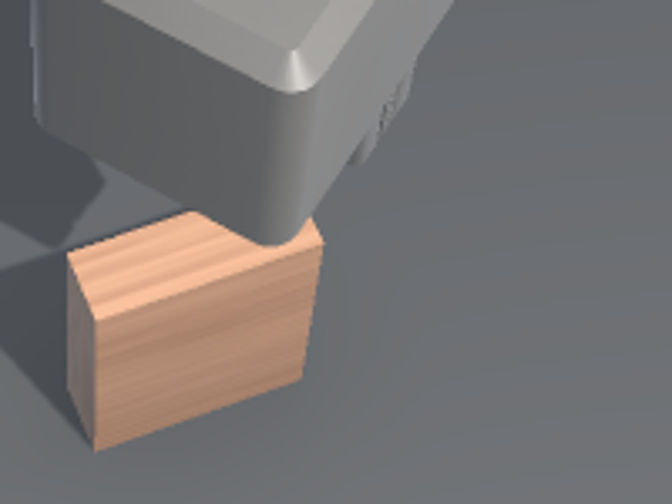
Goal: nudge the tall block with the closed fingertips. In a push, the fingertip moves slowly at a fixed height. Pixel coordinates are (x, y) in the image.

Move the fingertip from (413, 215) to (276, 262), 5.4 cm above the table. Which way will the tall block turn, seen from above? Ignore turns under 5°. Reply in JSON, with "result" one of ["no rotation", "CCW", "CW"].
{"result": "no rotation"}
